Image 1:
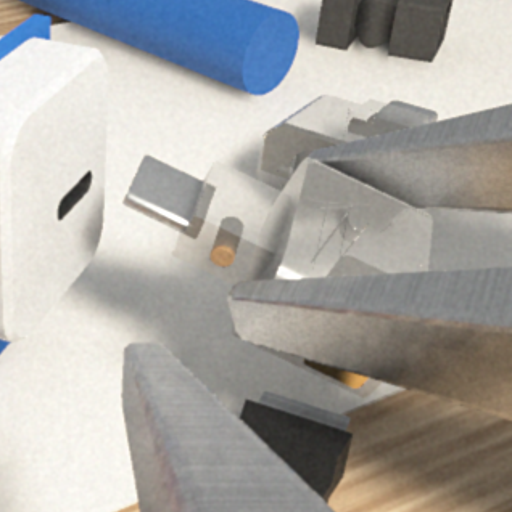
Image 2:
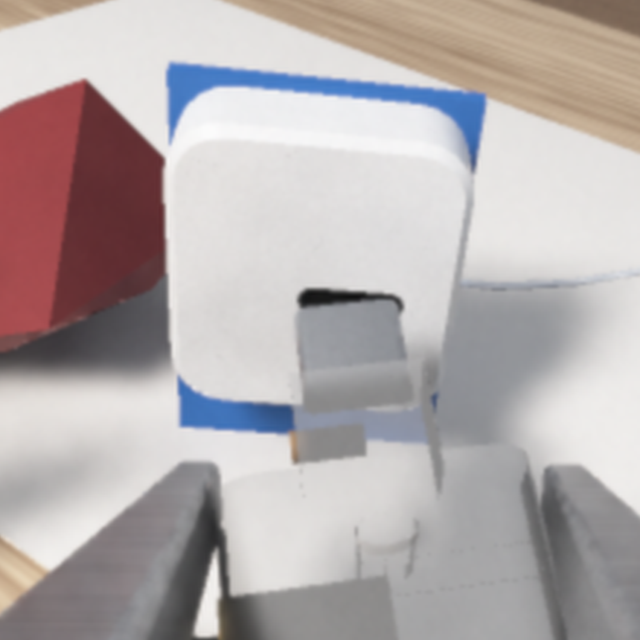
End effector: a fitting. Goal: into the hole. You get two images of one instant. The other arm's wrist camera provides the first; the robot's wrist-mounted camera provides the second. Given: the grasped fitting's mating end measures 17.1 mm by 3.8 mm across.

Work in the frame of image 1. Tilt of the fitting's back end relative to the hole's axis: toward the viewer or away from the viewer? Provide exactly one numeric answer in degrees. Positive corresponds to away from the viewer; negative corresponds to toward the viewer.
20
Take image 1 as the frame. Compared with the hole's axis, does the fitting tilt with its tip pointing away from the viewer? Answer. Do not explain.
no
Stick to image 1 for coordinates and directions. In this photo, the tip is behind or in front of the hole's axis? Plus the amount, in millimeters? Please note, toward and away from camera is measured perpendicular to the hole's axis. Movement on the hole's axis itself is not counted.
in front, 5.4 mm
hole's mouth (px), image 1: [75, 195]
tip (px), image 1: [133, 178]
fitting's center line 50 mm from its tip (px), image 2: [390, 608]
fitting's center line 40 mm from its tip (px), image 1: [300, 258]
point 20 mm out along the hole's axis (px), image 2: [348, 372]
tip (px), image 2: [345, 309]
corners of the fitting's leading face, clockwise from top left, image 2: [295, 308], [394, 298], [394, 310], [296, 321]
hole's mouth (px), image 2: [350, 303]
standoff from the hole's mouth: 14.4 mm
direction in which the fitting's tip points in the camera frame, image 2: [-0.15, -0.87, 0.47]
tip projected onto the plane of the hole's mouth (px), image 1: [73, 164]
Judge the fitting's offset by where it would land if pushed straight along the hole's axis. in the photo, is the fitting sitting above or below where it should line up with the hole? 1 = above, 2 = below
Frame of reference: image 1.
1
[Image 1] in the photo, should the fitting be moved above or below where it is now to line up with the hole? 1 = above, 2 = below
2
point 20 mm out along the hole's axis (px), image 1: [157, 214]
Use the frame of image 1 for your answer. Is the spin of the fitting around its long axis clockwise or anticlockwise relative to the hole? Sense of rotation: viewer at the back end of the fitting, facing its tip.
anticlockwise
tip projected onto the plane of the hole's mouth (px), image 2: [347, 262]
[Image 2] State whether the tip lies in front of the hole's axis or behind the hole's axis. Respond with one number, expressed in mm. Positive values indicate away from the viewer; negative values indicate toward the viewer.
-8.5
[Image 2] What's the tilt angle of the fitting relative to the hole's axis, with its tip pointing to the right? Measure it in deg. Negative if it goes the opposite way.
-9
